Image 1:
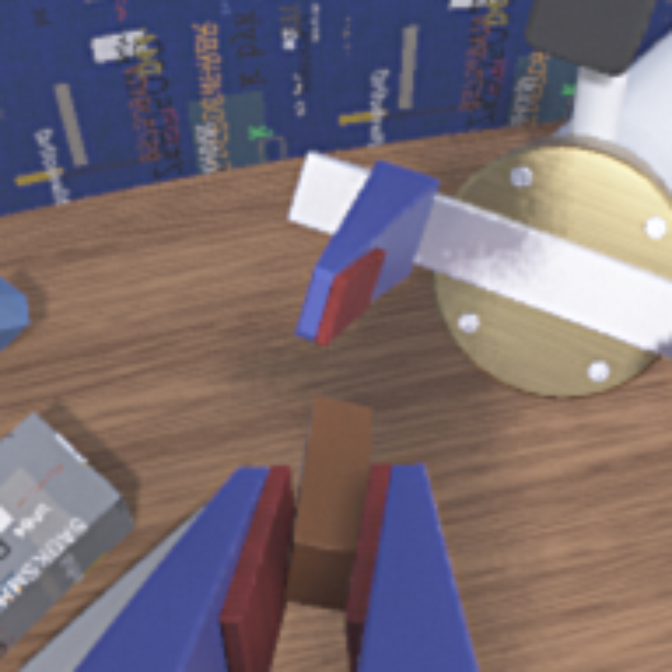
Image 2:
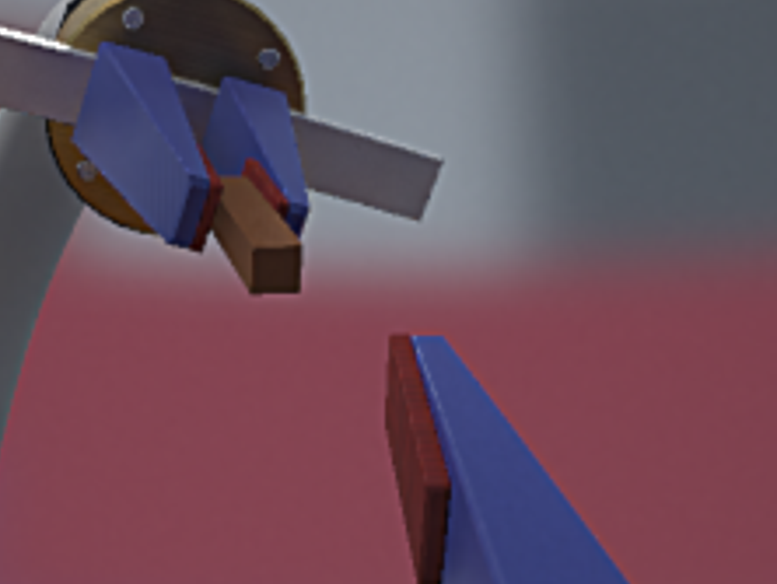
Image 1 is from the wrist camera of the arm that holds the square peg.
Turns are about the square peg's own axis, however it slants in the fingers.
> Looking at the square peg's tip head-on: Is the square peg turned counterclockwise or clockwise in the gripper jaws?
counterclockwise

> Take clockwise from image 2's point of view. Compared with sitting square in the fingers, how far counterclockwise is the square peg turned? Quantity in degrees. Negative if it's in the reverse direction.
16

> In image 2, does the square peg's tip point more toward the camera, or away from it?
toward

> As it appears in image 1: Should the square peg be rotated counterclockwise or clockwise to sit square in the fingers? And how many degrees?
counterclockwise, 16°
